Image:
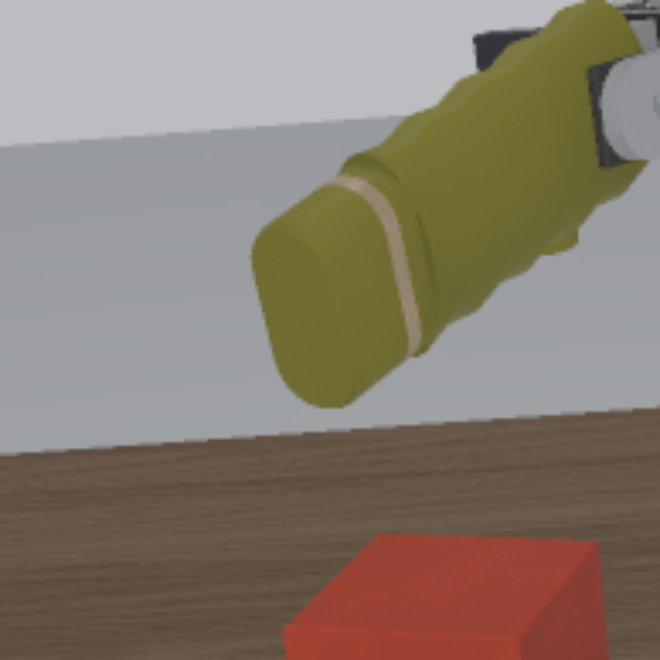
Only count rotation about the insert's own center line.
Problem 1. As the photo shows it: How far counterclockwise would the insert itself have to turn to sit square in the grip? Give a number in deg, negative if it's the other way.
7
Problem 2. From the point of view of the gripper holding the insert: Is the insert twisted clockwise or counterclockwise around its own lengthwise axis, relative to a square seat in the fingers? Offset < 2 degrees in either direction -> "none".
counterclockwise
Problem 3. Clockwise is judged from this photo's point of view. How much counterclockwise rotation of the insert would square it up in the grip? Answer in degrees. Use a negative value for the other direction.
7
